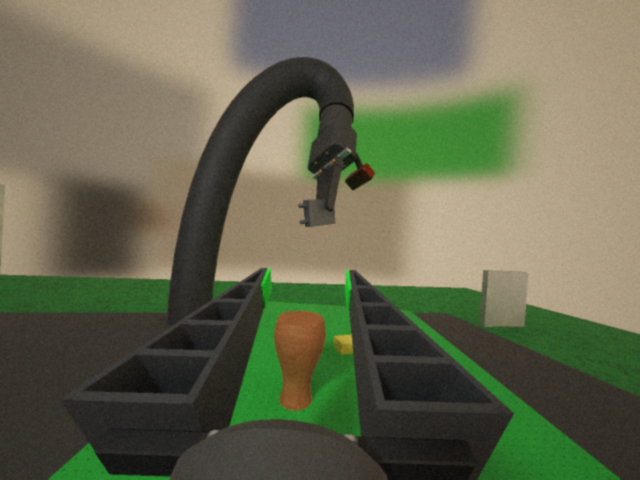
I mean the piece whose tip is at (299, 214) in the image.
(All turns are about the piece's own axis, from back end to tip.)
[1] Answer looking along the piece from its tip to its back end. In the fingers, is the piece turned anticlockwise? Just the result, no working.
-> No
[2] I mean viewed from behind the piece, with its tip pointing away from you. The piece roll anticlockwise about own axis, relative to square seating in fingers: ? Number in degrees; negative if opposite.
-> 20
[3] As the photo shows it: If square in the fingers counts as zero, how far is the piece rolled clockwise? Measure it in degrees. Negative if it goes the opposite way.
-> 20
